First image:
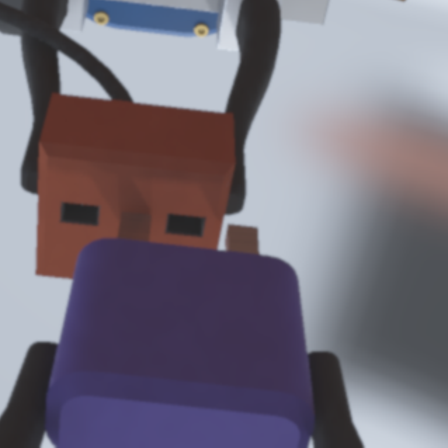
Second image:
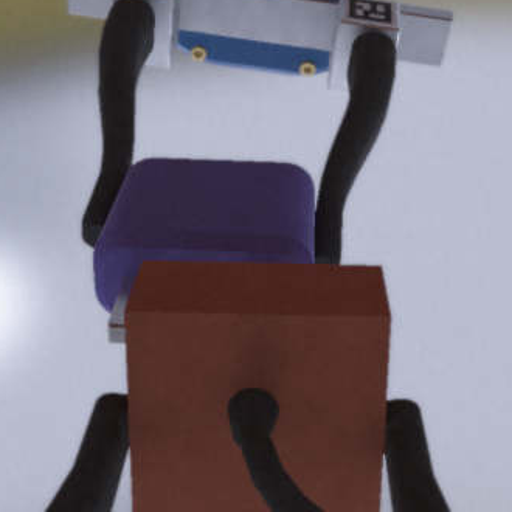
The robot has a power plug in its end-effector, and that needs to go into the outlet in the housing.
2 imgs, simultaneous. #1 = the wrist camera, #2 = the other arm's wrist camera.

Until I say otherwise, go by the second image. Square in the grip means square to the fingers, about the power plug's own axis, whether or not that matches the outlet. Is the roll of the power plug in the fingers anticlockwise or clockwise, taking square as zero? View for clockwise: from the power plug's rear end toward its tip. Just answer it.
clockwise

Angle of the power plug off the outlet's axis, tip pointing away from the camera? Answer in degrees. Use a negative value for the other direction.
5

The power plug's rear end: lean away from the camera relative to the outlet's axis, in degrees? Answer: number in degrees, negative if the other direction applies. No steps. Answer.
-5

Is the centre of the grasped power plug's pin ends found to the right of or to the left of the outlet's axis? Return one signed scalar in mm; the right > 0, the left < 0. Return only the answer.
-11.6

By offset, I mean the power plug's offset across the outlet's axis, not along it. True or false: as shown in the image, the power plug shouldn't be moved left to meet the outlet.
True

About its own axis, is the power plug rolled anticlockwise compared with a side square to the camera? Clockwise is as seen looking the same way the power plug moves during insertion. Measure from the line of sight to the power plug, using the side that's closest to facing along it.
no
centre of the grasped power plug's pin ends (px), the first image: (188, 225)
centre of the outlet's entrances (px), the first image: (132, 219)
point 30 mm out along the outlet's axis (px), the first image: (120, 333)
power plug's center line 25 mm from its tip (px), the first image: (184, 309)
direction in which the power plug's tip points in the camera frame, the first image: [0.03, -0.50, 0.86]
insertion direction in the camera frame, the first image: [0.02, -0.58, 0.81]
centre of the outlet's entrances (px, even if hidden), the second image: (258, 344)
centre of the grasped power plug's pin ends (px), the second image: (190, 338)
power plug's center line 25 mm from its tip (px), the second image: (206, 263)
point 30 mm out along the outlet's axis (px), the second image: (264, 267)
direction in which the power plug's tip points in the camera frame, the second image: [-0.03, 0.40, -0.92]
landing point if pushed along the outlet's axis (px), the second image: (189, 339)
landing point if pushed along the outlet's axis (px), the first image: (188, 223)

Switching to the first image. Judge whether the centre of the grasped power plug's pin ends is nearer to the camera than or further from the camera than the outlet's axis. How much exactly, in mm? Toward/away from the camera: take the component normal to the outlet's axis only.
0.0 mm

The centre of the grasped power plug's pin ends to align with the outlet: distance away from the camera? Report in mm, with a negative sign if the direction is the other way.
0.0
